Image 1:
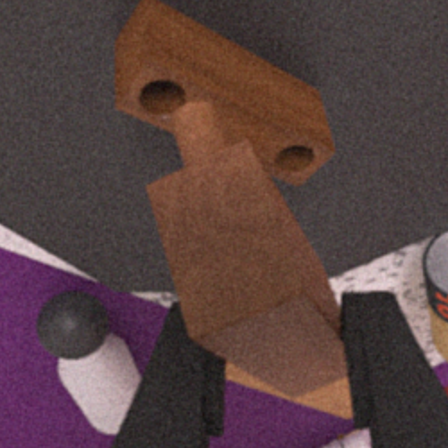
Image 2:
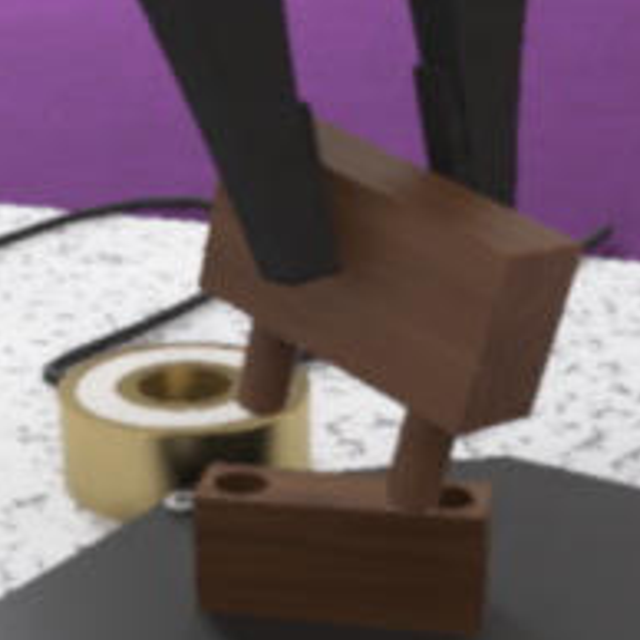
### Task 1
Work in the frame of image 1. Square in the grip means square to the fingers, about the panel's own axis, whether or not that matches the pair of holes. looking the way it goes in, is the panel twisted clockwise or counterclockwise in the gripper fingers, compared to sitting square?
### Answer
counterclockwise
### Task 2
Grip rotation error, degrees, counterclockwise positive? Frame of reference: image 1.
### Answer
+14.8°
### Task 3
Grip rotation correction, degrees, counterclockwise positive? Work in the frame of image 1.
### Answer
-14.8°
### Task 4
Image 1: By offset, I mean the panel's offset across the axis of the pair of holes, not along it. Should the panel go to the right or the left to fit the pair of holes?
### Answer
It should go to the right.
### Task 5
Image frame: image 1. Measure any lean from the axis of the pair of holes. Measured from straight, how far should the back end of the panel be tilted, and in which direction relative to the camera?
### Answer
8.0°, toward the camera
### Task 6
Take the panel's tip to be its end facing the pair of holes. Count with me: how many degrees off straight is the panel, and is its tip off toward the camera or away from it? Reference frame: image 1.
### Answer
8.0 degrees, toward the camera.
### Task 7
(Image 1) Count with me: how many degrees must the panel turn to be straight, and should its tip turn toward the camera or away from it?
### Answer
8.0 degrees, away from the camera.
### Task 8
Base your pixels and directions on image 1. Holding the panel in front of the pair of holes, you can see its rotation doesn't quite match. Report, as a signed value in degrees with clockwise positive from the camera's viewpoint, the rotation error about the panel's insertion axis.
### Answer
+33.4 degrees
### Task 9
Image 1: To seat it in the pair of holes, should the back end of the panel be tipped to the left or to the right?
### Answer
left
